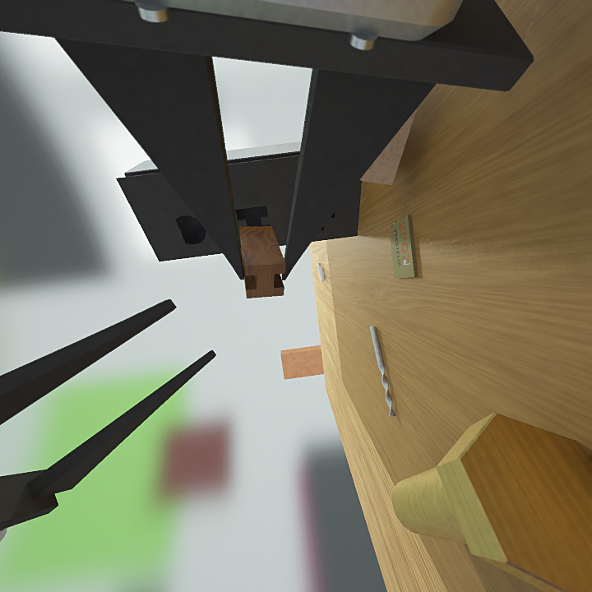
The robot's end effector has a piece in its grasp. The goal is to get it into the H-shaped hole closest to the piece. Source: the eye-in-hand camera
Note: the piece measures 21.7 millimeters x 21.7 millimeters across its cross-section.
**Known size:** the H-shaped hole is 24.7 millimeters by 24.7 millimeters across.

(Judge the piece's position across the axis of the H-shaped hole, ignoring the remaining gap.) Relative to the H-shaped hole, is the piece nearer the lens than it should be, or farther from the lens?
Nearer
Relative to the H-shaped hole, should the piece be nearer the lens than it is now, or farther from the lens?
Farther
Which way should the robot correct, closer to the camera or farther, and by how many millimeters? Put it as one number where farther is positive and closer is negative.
+2 mm
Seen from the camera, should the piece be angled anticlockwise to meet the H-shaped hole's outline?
Yes
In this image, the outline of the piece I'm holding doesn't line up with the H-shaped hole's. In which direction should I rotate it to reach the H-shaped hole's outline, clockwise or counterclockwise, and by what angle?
Counterclockwise, 10°.
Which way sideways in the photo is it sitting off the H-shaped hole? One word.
right
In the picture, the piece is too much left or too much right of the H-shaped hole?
Too much right
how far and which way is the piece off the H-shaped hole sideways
2 mm right
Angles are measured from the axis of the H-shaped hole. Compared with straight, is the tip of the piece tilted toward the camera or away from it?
The tip is tilted 2° away from the camera.
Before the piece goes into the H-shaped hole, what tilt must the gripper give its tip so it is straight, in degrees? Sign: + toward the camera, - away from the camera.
+2°
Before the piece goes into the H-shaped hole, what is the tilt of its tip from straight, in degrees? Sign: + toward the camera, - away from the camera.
-2°
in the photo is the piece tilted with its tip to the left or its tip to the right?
left
